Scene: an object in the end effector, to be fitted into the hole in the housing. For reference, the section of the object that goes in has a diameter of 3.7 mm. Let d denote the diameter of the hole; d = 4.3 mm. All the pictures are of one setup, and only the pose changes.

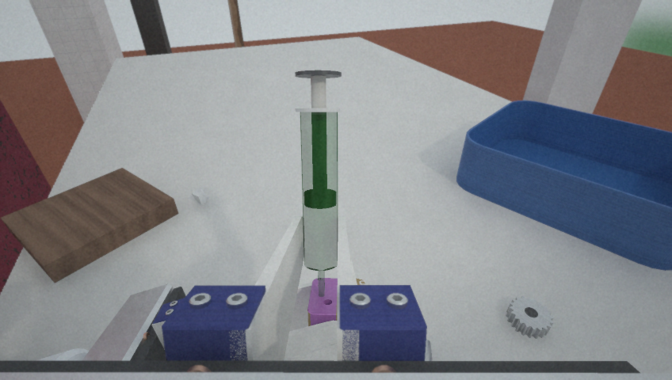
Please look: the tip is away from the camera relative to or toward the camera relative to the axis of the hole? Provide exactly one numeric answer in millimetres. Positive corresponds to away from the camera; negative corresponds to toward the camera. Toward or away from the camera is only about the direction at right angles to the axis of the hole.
5

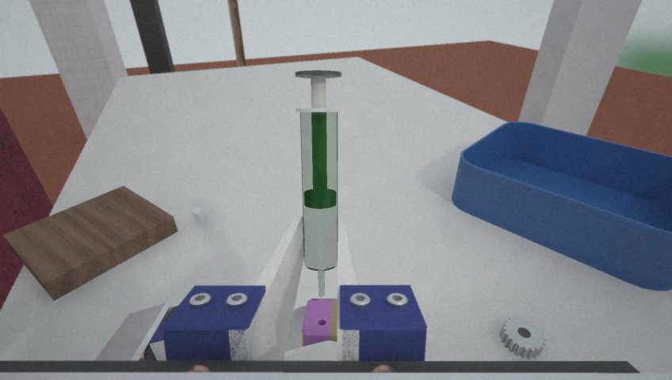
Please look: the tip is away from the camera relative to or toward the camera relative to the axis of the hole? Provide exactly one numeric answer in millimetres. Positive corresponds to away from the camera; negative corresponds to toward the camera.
4
